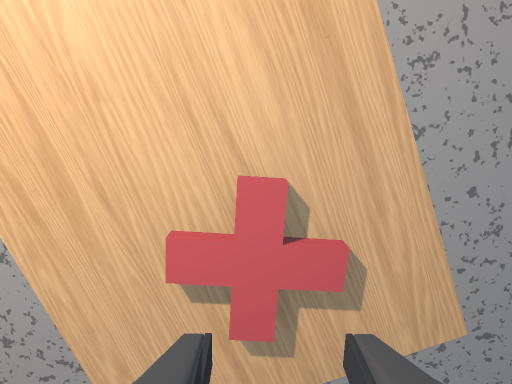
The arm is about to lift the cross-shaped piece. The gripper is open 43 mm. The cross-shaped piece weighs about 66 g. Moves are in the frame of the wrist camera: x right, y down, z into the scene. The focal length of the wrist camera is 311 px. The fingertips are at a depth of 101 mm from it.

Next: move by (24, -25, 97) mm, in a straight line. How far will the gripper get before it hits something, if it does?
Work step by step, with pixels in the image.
Path of the gripper's tip: (278, 349) to (305, 233)
Height above the table: 100 mm to 0 mm
After 90 mm, a finger hits the cross-shaped piece at (339, 247).
Answer: About 90 mm

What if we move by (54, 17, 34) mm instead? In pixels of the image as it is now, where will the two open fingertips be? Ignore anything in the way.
(346, 348) and (444, 348)

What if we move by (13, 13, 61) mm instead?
(254, 315) and (336, 315)

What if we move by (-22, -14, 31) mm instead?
(171, 279) and (272, 280)

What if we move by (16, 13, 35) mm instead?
(259, 339) and (357, 340)

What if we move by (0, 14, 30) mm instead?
(222, 347) and (324, 347)
